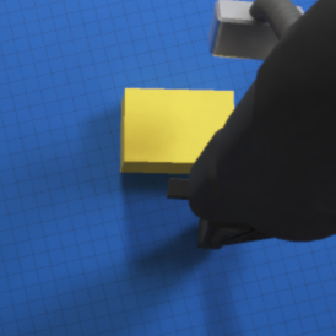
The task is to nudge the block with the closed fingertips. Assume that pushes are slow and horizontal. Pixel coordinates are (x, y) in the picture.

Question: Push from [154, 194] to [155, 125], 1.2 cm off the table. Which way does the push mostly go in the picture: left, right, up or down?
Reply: up

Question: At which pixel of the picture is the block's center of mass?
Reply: [175, 132]

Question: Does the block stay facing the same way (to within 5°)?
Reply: No.
